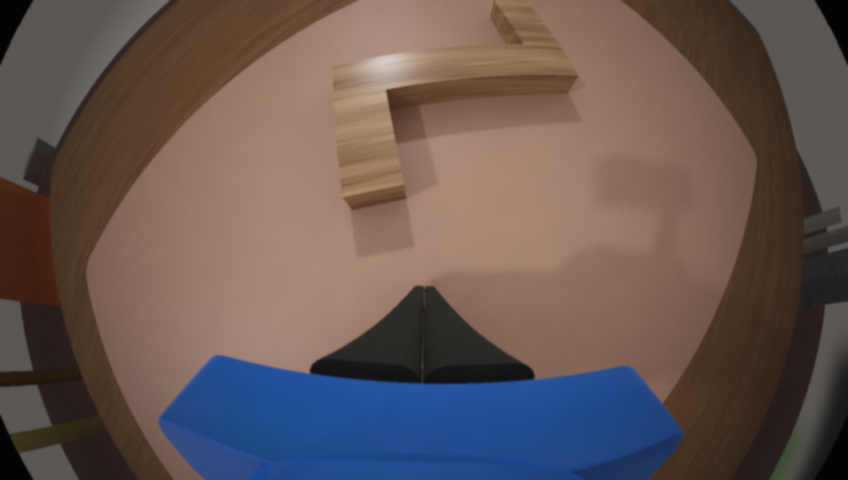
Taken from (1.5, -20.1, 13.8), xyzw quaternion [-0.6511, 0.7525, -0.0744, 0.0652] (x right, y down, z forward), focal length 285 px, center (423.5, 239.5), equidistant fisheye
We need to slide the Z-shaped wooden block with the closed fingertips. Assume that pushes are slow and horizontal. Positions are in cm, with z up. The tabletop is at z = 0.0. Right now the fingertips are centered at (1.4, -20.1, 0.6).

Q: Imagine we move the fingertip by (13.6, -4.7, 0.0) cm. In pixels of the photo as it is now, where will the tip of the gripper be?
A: (466, 65)

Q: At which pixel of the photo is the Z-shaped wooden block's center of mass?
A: (460, 72)

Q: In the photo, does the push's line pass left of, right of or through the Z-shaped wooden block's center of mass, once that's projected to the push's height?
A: Through it

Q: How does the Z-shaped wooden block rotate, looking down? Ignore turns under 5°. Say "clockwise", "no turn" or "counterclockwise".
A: no turn
